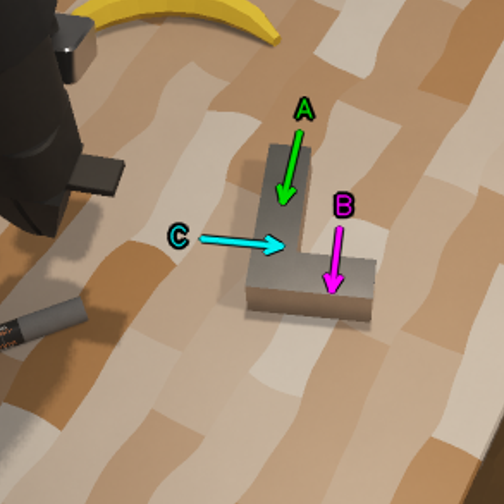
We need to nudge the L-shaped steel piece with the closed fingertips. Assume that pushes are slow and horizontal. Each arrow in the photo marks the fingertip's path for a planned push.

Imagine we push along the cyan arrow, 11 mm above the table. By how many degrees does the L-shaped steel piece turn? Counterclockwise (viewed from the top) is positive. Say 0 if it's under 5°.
0

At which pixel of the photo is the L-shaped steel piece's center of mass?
[296, 245]

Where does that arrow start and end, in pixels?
From [202, 238] to [280, 246]
